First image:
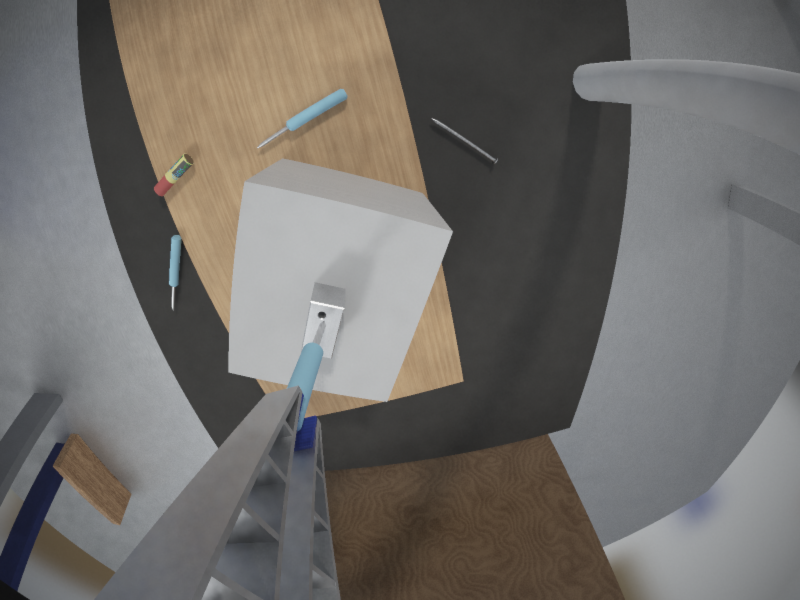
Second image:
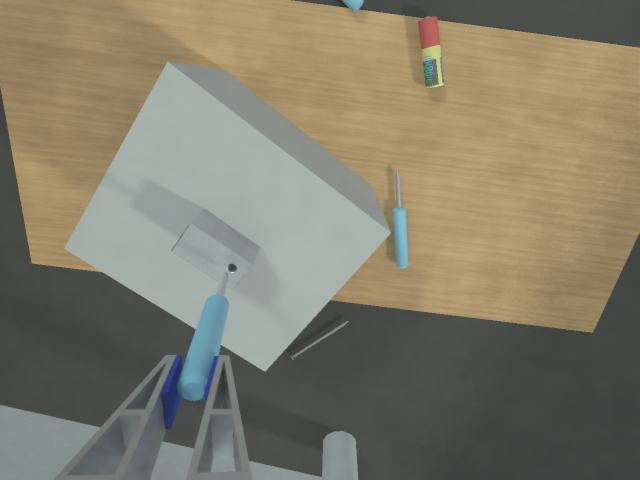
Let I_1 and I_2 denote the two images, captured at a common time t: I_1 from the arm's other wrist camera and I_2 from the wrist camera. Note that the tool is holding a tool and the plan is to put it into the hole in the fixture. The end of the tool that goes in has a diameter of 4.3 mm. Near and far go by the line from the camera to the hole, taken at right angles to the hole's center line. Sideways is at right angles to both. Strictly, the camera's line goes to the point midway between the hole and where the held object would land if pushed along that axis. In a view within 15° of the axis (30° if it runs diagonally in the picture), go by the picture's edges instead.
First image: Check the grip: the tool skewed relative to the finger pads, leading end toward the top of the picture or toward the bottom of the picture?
Down
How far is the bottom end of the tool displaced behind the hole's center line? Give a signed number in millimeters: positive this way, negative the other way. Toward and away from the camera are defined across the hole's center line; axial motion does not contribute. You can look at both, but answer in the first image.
+1.5
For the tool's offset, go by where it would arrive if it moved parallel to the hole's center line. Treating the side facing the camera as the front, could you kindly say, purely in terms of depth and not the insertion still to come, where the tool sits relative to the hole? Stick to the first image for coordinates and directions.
Behind it
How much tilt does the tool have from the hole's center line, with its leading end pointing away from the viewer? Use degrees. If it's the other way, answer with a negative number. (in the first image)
+6
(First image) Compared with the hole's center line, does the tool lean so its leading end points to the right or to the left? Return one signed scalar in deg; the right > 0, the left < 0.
+6
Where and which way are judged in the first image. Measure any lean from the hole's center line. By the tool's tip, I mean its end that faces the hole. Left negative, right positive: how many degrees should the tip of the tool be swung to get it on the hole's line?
-6°
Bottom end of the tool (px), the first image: [324, 321]
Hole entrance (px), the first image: [321, 315]
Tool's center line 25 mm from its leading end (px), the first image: [317, 340]
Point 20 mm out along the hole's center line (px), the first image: [319, 333]
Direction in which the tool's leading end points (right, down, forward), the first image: [-0.02, -0.37, 0.93]
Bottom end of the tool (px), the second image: [226, 272]
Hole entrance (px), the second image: [231, 268]
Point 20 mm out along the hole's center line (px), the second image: [222, 284]
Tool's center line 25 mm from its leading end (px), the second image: [220, 292]
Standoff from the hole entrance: 3.5 mm
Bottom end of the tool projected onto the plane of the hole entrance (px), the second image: [227, 269]
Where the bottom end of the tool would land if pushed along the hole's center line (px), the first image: [324, 318]
